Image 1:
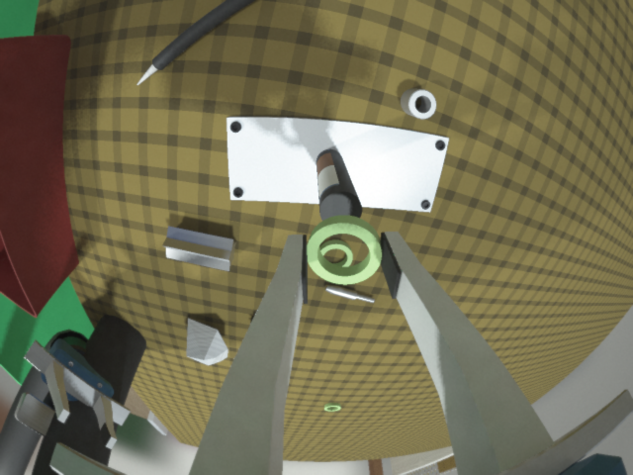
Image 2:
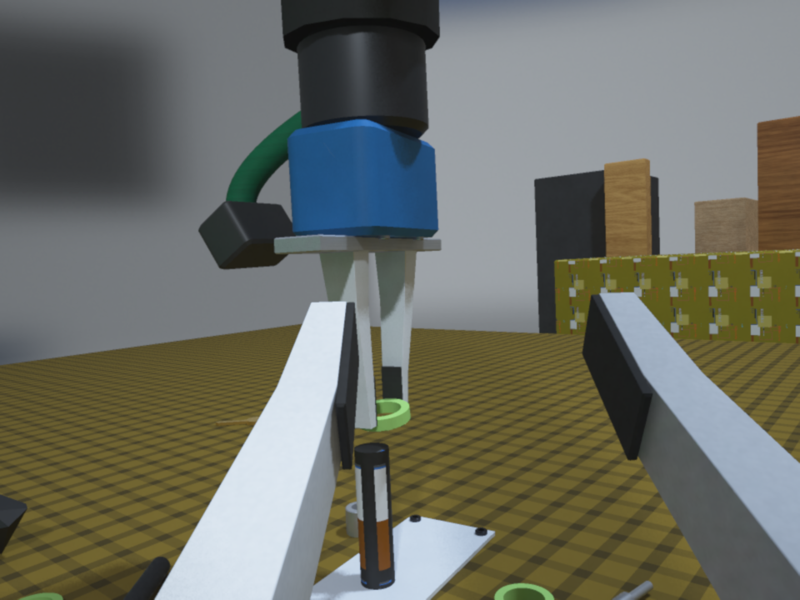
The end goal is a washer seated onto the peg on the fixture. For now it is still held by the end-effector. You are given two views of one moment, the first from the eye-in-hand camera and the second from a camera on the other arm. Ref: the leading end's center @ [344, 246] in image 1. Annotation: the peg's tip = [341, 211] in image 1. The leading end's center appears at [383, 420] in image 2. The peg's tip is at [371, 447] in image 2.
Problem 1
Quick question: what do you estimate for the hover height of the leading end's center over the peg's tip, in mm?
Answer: 13.0 mm

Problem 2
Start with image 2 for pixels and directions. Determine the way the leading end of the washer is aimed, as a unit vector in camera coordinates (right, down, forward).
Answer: [0.12, 0.97, 0.21]

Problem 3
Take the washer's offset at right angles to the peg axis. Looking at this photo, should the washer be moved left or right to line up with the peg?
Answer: It should be moved left.

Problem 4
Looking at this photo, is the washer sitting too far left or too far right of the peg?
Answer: It's sitting too far right.

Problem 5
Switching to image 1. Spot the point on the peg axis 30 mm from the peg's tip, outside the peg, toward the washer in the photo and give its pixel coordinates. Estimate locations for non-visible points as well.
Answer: [352, 261]

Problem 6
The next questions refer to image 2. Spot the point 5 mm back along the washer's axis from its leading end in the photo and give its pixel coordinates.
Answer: [382, 409]

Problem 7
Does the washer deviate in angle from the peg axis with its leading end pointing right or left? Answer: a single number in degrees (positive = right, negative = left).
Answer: 5

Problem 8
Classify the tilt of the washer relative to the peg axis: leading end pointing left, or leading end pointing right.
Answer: right

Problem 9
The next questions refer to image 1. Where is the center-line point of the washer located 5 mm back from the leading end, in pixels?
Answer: [343, 255]

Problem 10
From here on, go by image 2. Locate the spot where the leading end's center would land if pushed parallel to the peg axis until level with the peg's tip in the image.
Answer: [384, 448]

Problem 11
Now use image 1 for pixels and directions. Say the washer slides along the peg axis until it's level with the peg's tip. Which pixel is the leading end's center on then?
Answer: [340, 227]

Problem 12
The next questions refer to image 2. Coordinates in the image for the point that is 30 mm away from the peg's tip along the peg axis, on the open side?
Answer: [368, 382]

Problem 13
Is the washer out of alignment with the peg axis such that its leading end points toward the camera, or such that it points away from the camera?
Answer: away

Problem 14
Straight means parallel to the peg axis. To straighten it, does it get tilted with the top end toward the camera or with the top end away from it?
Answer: Top away

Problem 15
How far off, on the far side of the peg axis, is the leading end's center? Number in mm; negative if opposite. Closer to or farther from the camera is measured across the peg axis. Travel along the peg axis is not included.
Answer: -3.3

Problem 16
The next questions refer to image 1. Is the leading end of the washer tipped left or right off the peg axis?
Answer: right

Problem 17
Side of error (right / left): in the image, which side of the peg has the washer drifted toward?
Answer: Left

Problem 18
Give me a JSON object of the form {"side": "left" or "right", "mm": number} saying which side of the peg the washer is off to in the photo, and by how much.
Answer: {"side": "left", "mm": 1.4}
